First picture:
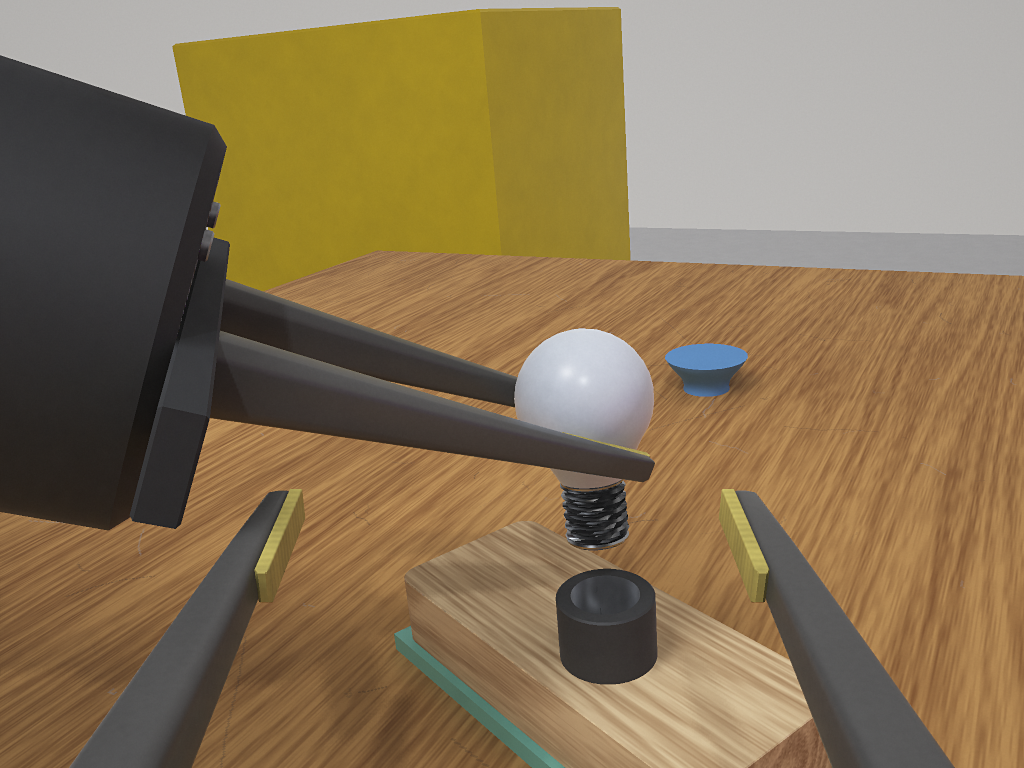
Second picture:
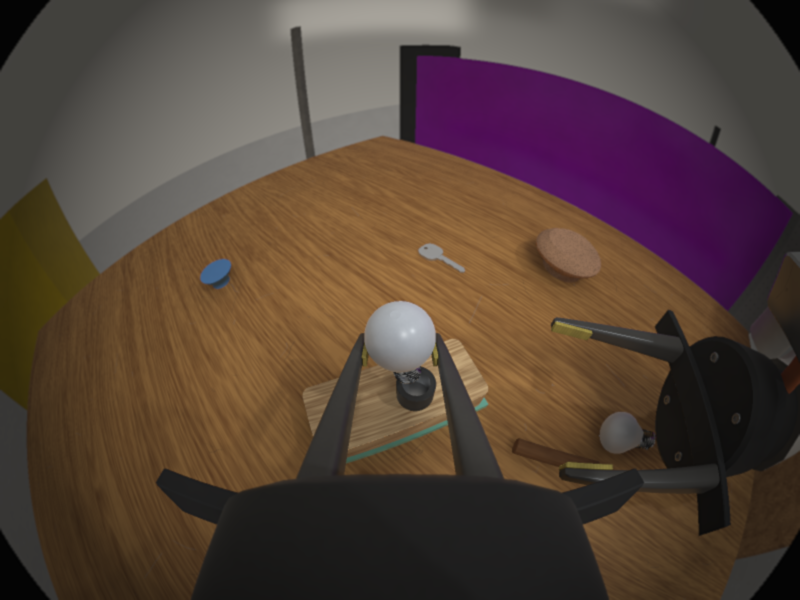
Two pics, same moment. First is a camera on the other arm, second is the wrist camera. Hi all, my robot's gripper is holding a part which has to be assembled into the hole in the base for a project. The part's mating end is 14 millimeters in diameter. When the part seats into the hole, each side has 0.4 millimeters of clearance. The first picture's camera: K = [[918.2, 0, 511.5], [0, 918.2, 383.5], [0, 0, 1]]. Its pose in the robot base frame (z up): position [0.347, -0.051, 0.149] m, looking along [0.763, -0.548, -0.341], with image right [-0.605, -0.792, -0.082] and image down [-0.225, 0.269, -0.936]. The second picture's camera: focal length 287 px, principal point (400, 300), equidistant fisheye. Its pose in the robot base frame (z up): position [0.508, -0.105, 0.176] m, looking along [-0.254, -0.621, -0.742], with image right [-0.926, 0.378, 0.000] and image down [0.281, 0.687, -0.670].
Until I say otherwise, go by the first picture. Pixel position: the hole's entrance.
(605, 594)
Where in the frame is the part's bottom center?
(598, 538)
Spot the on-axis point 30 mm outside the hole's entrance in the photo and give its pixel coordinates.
(598, 467)
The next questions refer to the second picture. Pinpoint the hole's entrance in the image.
(416, 382)
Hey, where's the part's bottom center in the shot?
(407, 372)
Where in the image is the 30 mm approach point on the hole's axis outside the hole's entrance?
(419, 353)
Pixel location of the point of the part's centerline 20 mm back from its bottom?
(403, 351)
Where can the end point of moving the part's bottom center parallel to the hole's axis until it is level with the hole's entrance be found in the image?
(407, 381)
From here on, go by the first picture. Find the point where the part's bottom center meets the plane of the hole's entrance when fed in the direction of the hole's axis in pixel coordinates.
(600, 582)
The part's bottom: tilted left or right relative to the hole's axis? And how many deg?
2° right
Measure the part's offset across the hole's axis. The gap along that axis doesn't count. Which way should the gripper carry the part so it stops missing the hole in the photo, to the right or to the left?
It should carry it to the right.
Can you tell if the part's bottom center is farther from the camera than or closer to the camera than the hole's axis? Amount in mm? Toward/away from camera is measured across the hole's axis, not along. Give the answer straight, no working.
4.8 mm farther
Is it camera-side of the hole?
No.
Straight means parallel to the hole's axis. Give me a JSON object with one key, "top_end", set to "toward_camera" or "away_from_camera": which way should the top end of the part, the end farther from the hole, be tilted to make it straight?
{"top_end": "toward_camera"}
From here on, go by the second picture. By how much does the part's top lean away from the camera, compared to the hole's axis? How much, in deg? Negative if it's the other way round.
-1
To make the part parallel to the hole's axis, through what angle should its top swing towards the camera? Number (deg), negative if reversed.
-1
